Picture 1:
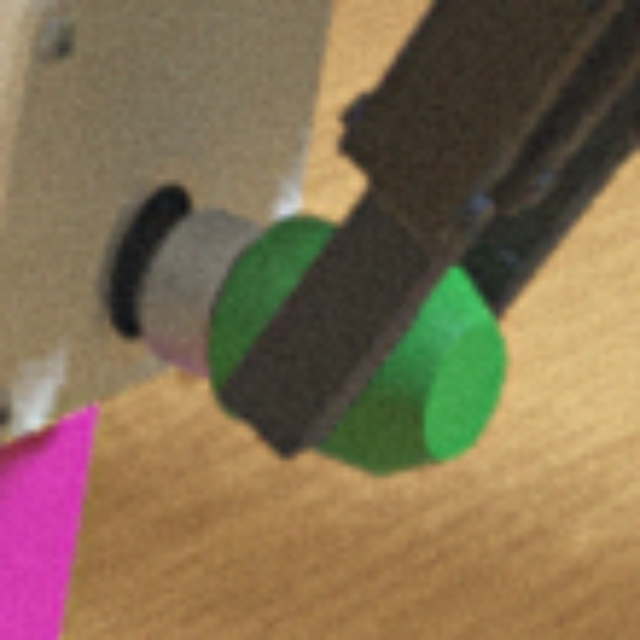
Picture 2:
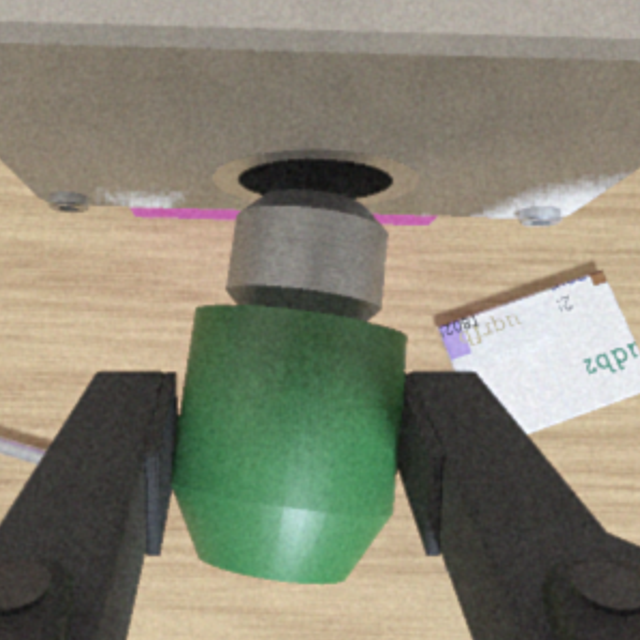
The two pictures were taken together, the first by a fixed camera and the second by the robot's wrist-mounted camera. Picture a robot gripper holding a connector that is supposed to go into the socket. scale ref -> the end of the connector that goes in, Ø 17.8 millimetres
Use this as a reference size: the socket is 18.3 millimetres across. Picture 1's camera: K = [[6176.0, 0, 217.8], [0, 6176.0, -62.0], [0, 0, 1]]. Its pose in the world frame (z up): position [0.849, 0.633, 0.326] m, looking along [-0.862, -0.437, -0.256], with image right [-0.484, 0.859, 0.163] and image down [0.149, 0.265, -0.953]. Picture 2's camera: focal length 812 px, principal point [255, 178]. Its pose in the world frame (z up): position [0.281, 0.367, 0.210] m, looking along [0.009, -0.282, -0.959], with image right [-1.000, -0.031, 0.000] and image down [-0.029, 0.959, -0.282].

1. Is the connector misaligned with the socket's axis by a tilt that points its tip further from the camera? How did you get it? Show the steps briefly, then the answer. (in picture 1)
Tip at [170, 277]
30 mm back along its center line: [395, 364]
If it were straight, that would be at [410, 357]
The difference has a component of 10.5 px nearer to the camera
At about 3.67 px/mm, that's 10.5 / 3.67 = 2.9 mm
Its rear end leans asin(2.9 / 30) = 6° that way, so its tip points further from the camera
Final answer: Yes
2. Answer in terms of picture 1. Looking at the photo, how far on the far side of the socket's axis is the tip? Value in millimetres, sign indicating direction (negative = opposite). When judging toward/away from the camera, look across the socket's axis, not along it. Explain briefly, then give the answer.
Picture 1: tip at [170, 277], socket at [151, 262]
Picture 2: tip at [314, 205], socket at [314, 181]
Let g be the gap along the axis, d the offset away from picture 1's camera, and s the offset downward in picture 1
s ≈ 0.9 mm
In picture 1 it looks 2.5 mm out along the axis: 0.9 g + 0.43 d = 2.5
In picture 2 it looks -0.1 mm across the axis (right is positive): 0.91 d - 0.4 s = -0.1
Solving: g = 2.6 mm, d = 0.3 mm
Final answer: 0.3
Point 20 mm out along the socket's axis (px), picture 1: [309, 315]
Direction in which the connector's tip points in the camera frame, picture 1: [-0.80, -0.28, 0.52]
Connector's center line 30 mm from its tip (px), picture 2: [282, 473]
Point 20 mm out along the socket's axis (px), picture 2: [312, 355]
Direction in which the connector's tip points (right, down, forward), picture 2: [0.13, -0.95, 0.28]
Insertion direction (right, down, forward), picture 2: [0.03, -0.96, 0.28]
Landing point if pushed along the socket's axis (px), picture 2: [314, 184]
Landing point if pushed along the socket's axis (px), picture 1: [150, 270]
